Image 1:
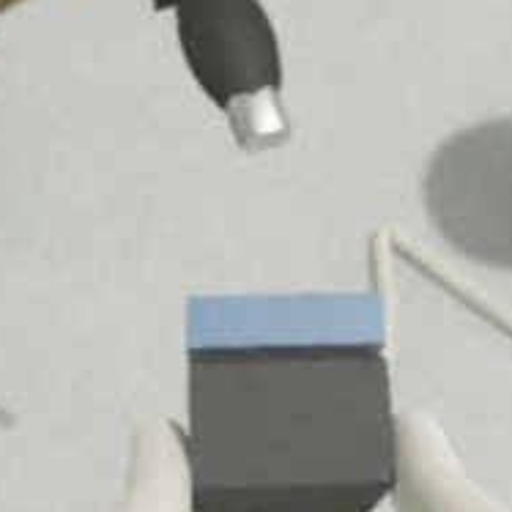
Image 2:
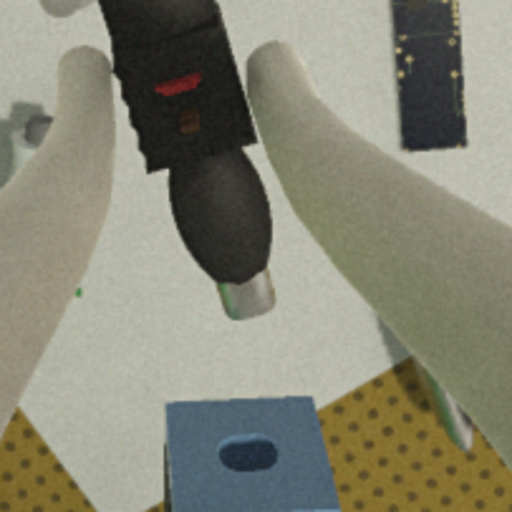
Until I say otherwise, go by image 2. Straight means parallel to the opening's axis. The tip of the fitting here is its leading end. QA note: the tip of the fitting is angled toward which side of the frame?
Right

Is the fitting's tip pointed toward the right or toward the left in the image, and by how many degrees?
Toward the right, 17°

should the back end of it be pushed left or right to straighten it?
right

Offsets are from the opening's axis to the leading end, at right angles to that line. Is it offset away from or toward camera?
Away

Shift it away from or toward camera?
Toward

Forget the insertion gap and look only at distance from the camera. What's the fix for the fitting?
Move it toward the camera.
